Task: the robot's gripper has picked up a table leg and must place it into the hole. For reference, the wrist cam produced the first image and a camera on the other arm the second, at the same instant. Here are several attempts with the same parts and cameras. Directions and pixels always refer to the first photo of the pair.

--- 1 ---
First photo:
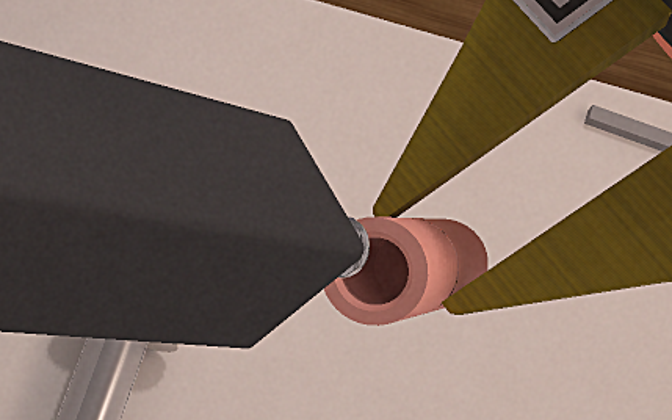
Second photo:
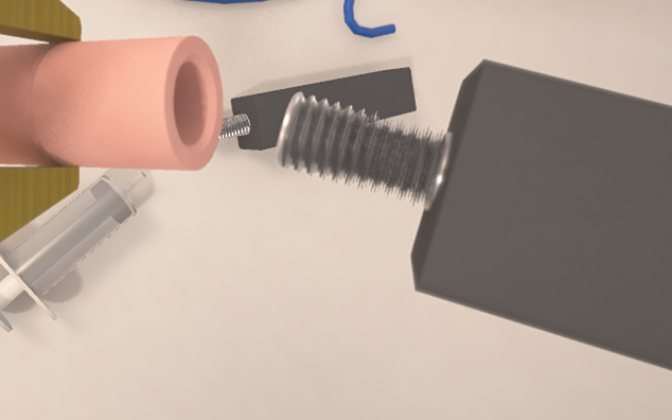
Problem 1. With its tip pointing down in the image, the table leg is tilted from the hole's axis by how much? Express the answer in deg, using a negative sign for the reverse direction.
8
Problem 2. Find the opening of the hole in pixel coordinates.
(372, 271)
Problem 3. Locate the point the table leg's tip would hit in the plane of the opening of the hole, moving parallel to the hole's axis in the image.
(371, 246)
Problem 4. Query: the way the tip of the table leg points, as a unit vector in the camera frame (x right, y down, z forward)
[0.76, 0.11, 0.64]
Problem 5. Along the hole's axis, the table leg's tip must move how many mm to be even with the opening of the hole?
14 mm

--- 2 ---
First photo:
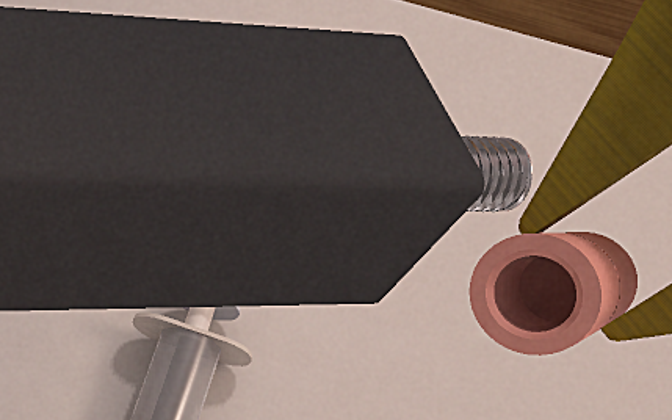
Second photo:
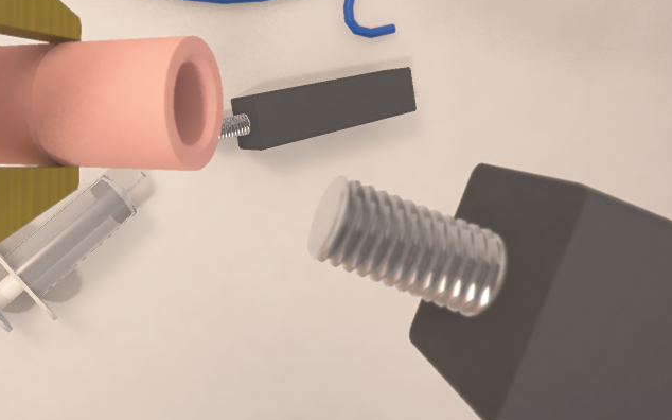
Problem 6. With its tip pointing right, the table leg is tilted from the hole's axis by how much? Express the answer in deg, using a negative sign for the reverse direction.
33
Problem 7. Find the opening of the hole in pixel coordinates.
(532, 294)
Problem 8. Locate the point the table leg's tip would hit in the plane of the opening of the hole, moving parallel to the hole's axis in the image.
(537, 181)
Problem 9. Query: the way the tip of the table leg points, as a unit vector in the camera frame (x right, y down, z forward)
[0.93, 0.00, 0.36]
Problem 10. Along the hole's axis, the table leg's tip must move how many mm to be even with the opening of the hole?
21 mm

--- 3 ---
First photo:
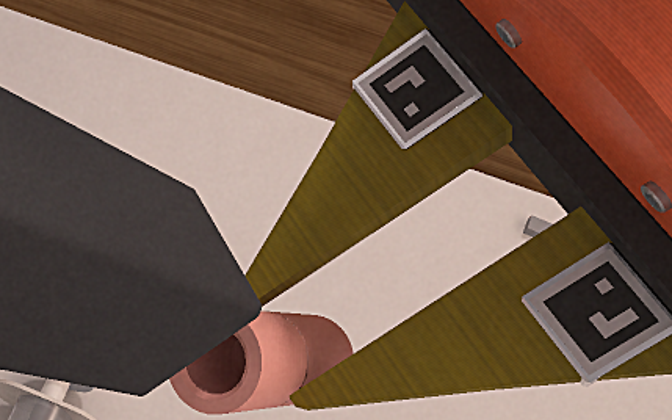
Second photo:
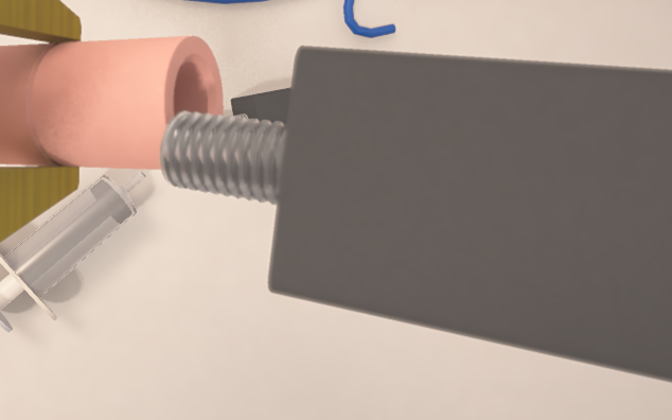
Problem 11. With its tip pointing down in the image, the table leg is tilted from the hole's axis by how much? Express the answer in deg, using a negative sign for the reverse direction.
7
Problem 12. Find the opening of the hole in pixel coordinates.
(212, 360)
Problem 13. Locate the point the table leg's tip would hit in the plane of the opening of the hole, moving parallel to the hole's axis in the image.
(221, 310)
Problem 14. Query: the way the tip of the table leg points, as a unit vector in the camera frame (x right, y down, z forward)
[0.55, 0.22, 0.80]
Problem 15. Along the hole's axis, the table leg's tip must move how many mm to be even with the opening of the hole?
1 mm

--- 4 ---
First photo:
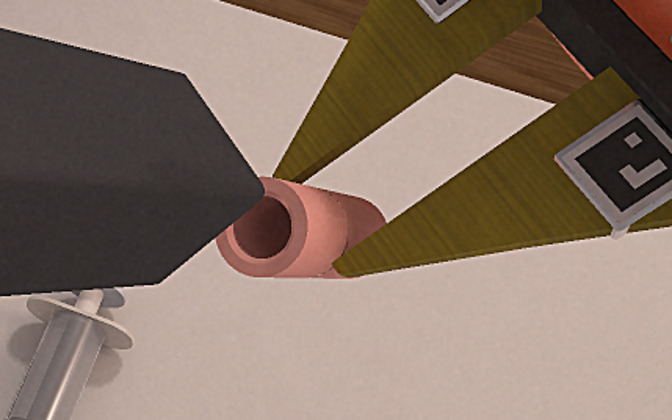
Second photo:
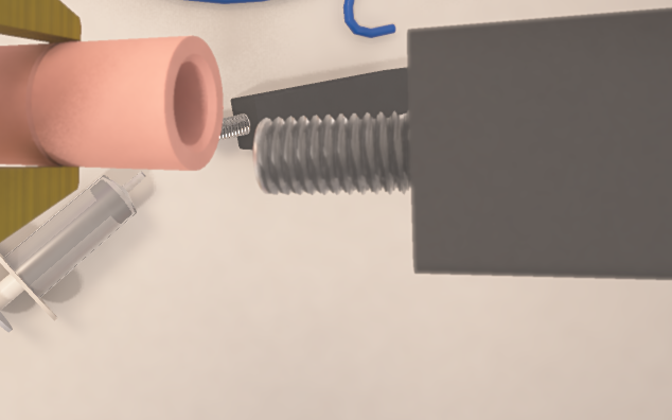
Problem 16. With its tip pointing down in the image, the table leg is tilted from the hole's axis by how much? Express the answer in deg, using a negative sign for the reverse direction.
-3
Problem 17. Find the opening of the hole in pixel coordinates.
(259, 226)
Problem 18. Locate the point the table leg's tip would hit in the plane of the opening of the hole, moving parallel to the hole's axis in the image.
(248, 189)
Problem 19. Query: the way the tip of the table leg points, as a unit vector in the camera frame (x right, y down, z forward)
[0.56, -0.01, 0.83]
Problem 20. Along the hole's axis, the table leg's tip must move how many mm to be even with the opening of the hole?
11 mm

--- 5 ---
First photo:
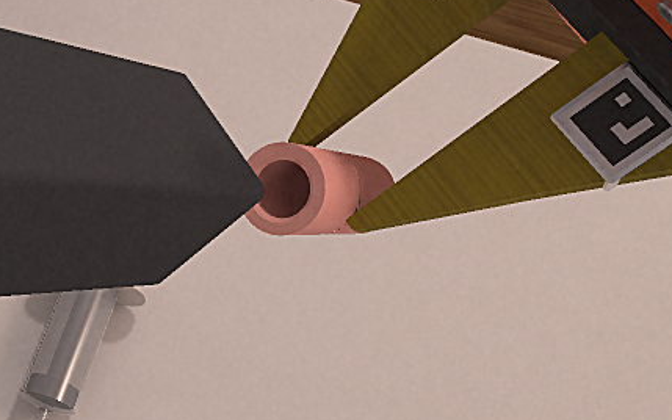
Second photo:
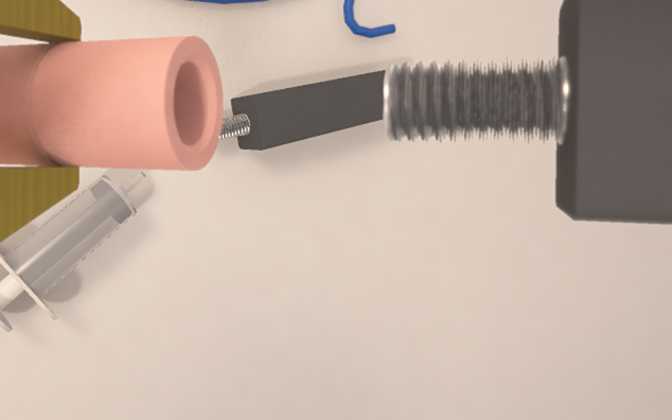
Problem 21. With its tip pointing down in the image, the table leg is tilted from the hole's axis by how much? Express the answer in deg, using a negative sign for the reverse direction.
0
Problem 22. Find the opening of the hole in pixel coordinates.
(280, 188)
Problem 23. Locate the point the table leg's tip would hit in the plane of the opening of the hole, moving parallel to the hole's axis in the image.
(280, 188)
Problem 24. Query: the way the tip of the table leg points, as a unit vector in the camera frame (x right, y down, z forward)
[0.56, -0.01, 0.83]
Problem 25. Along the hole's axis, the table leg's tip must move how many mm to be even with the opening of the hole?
26 mm

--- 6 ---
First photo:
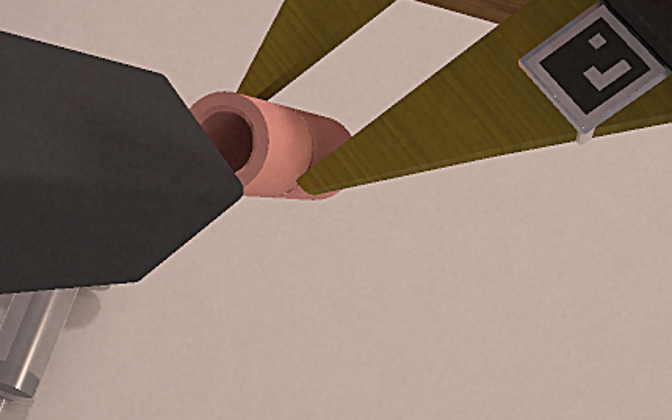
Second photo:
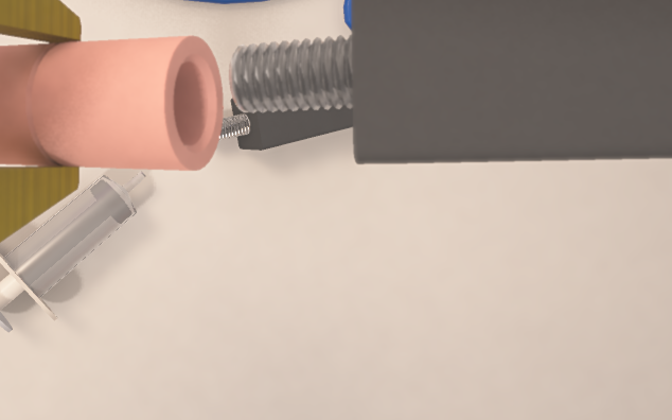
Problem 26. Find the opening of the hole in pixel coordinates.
(221, 142)
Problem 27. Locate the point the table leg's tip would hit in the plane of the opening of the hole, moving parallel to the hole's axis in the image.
(206, 183)
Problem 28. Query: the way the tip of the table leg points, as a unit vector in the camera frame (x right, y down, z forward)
[0.51, -0.01, 0.86]
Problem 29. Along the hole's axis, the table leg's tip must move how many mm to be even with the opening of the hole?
4 mm
